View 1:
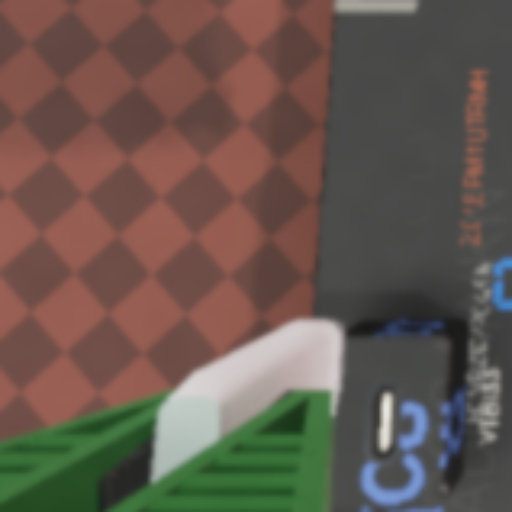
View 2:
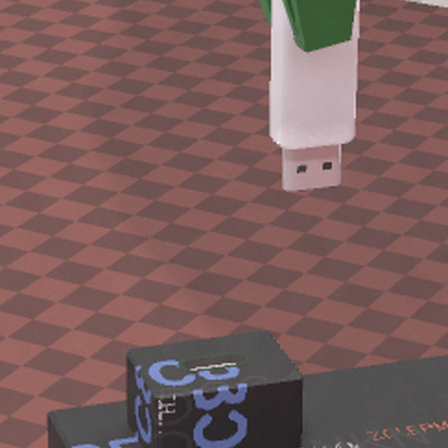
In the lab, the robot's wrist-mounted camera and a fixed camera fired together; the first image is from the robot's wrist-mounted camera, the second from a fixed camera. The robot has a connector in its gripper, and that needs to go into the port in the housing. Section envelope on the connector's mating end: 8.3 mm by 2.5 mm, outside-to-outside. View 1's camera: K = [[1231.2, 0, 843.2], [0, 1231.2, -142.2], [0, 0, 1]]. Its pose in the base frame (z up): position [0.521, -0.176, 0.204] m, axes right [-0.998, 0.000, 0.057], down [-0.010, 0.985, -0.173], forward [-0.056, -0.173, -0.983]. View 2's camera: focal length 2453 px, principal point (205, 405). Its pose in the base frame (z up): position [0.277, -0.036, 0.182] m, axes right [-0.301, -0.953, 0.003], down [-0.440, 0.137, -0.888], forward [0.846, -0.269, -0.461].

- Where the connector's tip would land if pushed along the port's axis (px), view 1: (399, 315)
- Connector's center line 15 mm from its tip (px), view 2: (313, 82)
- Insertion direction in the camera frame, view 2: [0.00, 0.89, 0.46]
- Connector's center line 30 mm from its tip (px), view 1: (214, 435)
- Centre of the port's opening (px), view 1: (383, 423)
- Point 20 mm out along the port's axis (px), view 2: (214, 230)
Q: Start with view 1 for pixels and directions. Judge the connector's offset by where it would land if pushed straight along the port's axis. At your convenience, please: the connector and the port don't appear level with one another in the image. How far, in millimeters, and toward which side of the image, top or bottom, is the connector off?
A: Toward the top, 13 mm
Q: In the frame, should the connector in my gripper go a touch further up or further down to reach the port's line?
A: down
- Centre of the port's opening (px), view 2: (213, 361)
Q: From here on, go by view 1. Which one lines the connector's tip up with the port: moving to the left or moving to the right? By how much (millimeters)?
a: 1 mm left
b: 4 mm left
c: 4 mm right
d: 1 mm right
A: a
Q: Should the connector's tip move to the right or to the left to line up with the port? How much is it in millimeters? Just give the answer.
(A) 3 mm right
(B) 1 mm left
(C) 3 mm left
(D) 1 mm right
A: B
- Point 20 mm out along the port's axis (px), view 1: (329, 471)
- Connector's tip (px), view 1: (332, 359)
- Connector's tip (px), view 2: (310, 186)
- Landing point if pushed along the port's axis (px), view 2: (306, 353)
